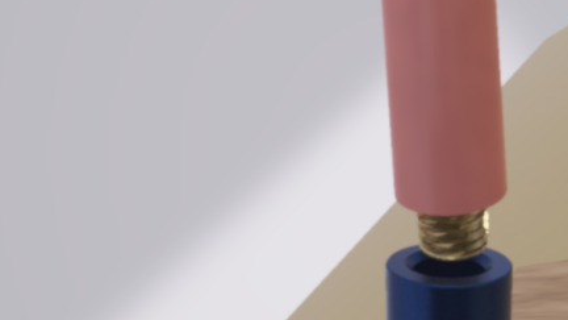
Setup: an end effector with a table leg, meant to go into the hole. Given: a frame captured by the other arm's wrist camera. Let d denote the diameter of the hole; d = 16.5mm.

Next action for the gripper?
Swing the table leg's rear end 4 degrees right and 12 degrees to the far side, pivoting on its leading end. Move the table leg 1 mm left and 2 mm to the near side. Then slide it straight in.
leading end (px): (453, 244)
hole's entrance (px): (448, 261)
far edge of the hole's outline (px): (449, 249)
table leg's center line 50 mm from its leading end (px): (440, 24)
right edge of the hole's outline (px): (485, 262)
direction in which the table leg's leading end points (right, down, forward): [0.08, 0.92, 0.38]
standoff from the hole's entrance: 4 mm
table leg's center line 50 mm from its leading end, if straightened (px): (456, 19)
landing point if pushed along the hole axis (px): (453, 259)
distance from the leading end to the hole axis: 2 mm
